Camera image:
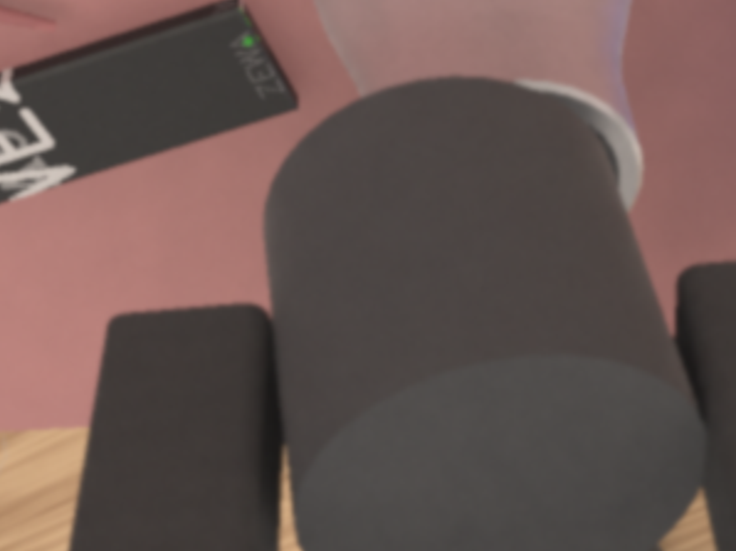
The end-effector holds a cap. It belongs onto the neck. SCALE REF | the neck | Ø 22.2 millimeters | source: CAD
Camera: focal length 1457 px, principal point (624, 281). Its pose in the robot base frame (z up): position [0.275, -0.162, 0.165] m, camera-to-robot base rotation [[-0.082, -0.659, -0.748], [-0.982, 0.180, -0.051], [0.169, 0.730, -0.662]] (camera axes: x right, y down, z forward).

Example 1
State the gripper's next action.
Swing the cap's tail end 4 deg left, pivoting on its leading end. Move the cap 5.8 mm right and 2.6 mm farther from the camera. Then slide it straight on.
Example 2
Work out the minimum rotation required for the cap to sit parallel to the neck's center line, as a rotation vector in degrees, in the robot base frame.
[-4, -1, 0]
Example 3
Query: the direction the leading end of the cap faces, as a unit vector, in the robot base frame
[-0.02, 0.07, -1.00]
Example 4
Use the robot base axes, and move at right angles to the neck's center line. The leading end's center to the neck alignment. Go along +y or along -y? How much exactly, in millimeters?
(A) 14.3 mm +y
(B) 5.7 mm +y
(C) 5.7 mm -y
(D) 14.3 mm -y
C
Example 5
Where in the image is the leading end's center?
(442, 215)
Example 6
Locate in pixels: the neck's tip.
(511, 189)
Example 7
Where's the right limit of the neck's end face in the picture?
(638, 171)
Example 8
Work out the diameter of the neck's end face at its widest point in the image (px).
258 px
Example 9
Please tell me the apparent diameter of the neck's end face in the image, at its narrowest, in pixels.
185 px
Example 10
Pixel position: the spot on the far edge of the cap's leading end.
(462, 331)
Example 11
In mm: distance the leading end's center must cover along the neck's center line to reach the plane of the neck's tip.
4.5 mm
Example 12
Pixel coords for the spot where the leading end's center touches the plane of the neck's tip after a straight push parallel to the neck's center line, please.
(437, 176)
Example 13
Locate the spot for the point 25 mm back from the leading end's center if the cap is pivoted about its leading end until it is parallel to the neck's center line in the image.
(474, 475)
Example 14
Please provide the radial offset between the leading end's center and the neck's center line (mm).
6.4 mm
